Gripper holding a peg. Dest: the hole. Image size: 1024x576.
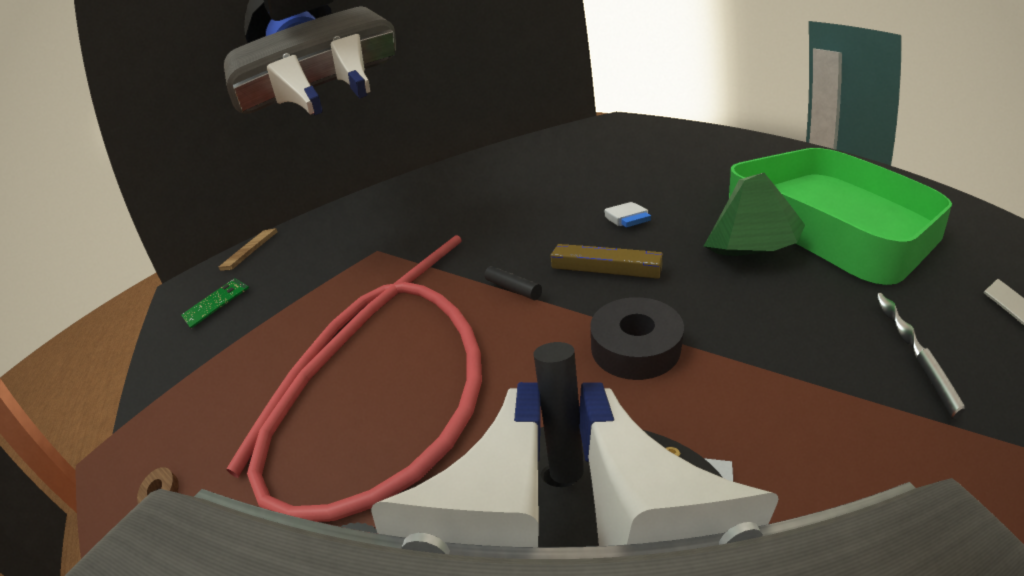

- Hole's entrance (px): (560, 474)
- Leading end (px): (566, 471)
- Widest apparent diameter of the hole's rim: 34 px
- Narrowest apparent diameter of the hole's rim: 21 px
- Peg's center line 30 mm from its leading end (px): (556, 376)
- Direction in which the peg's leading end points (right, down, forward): [0.14, 0.93, 0.34]
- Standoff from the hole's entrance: 5 mm
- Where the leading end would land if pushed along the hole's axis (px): (565, 484)
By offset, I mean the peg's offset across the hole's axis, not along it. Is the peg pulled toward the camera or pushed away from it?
pulled
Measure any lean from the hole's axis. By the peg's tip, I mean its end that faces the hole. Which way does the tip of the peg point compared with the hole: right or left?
Right
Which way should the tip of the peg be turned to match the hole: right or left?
Left
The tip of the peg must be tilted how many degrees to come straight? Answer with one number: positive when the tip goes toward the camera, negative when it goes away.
+7.5°
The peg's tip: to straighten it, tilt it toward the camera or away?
Toward, by 7.5°.
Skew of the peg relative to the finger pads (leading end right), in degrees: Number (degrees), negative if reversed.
7.6
